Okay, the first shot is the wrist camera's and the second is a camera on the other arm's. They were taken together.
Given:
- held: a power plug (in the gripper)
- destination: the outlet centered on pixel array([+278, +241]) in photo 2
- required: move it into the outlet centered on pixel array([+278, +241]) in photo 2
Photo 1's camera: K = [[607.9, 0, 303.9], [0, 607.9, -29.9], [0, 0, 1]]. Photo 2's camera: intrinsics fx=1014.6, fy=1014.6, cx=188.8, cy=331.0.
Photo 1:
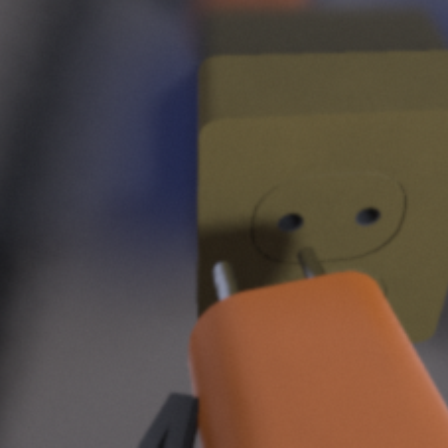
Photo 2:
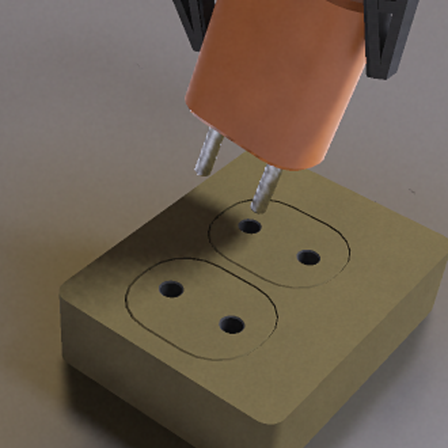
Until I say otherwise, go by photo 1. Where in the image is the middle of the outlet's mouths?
(329, 219)

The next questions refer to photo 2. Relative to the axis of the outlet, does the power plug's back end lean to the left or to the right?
right

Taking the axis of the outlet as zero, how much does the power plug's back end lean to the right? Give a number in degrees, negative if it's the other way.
13

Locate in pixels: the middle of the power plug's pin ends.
(229, 191)

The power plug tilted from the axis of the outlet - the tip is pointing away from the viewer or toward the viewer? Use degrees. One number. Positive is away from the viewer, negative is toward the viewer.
-7

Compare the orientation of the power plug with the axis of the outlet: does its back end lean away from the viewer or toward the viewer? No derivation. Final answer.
away

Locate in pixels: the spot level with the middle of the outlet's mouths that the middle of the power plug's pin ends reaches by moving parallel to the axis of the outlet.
(226, 217)

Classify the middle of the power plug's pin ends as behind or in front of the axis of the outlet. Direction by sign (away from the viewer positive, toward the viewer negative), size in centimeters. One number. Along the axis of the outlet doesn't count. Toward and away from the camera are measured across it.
0.76

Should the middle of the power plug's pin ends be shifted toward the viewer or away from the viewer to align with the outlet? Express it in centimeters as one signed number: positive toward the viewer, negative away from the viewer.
0.76

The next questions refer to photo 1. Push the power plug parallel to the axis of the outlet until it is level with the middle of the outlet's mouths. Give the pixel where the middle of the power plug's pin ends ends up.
(261, 228)

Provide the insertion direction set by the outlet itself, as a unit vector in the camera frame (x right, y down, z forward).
[-0.16, -0.46, 0.87]

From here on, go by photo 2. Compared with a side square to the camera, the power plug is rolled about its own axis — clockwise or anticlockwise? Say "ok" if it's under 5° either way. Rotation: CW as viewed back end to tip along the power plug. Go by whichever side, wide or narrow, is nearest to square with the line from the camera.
clockwise

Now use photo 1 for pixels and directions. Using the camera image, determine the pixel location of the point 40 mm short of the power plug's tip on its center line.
(324, 430)

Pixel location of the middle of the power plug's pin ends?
(265, 260)

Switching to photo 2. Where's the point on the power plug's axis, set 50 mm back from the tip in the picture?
(296, 16)

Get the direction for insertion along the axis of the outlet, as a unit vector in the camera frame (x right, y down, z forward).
[-0.06, 0.71, 0.71]

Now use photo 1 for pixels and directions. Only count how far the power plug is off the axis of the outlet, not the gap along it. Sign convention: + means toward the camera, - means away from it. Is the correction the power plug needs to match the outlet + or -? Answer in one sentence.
The correction is -.

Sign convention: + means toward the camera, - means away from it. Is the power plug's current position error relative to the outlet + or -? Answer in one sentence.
The error is +.

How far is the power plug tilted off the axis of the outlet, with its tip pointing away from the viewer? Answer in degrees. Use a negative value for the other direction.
11
